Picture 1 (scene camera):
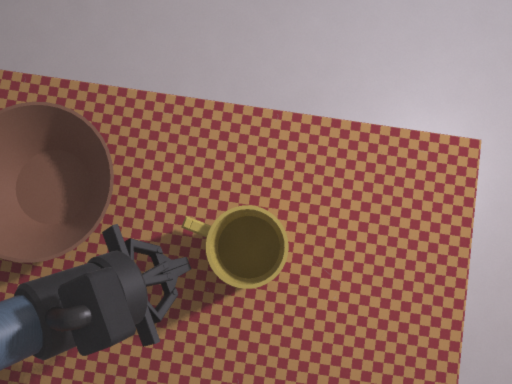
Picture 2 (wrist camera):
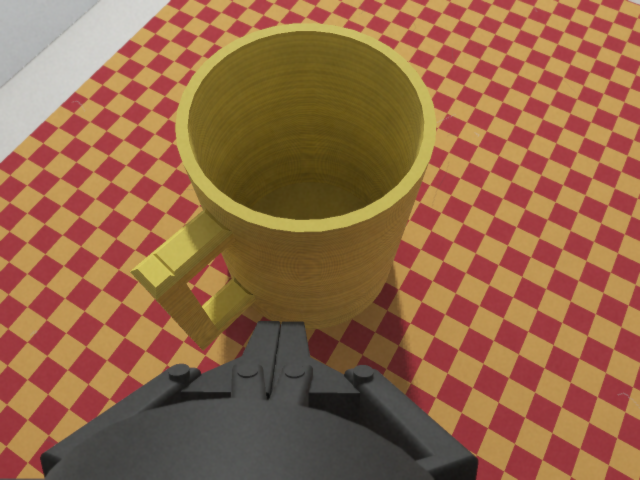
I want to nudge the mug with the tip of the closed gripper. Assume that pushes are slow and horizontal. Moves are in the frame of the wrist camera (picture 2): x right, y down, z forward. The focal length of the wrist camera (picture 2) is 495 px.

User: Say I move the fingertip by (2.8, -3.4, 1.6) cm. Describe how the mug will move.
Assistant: It slides, and turns counterclockwise by about 20° (seen from above).

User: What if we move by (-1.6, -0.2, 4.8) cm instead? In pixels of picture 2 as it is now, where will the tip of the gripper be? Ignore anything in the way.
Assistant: (247, 306)

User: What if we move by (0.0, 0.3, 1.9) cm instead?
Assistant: (286, 332)

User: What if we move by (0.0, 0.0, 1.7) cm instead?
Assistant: (285, 324)

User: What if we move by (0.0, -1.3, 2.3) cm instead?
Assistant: (286, 283)
